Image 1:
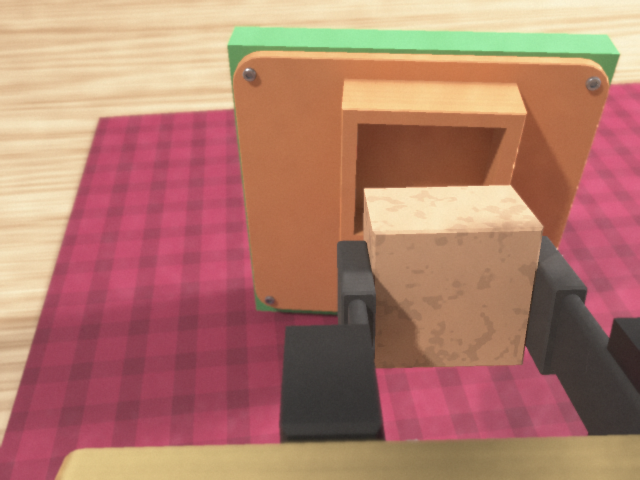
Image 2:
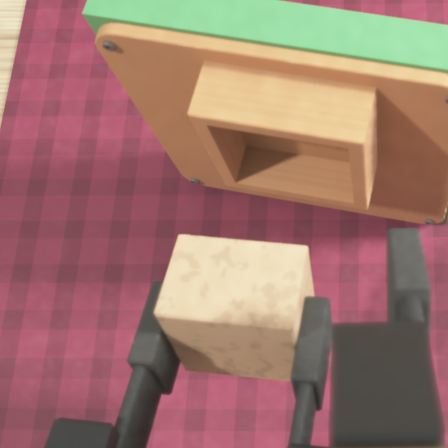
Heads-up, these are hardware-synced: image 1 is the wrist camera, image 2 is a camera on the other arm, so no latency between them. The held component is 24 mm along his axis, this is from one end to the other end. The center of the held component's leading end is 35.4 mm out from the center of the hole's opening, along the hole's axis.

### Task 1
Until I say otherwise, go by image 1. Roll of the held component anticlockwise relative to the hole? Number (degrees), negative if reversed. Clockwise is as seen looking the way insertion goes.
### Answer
1
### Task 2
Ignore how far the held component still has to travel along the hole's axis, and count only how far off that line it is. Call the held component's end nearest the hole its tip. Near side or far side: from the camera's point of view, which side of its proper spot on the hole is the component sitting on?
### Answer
Near side
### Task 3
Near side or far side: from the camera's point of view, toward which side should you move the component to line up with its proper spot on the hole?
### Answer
Far side
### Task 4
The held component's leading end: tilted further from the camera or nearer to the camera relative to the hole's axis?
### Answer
further
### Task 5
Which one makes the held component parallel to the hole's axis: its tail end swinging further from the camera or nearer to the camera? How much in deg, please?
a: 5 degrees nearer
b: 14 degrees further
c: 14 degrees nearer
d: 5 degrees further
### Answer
b
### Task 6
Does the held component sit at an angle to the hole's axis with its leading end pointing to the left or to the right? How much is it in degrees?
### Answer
left, 7 degrees
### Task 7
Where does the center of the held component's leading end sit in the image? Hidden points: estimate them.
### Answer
[432, 251]
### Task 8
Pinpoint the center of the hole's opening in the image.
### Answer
[424, 185]
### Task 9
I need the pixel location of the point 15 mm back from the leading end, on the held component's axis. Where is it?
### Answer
[444, 281]
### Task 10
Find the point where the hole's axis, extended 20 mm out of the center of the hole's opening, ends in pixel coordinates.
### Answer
[428, 229]
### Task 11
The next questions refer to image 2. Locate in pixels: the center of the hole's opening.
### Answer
[286, 167]
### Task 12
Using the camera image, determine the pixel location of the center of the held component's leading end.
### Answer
[252, 272]
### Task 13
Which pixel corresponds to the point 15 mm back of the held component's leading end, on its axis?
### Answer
[241, 320]
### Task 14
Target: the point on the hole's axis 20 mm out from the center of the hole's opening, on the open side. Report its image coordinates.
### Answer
[270, 228]
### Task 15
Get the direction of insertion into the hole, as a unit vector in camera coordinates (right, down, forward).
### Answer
[0.20, -0.93, 0.33]
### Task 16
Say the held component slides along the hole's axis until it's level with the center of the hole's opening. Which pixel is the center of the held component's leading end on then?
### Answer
[281, 158]
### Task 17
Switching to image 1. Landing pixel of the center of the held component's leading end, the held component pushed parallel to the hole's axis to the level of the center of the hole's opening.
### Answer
[424, 168]
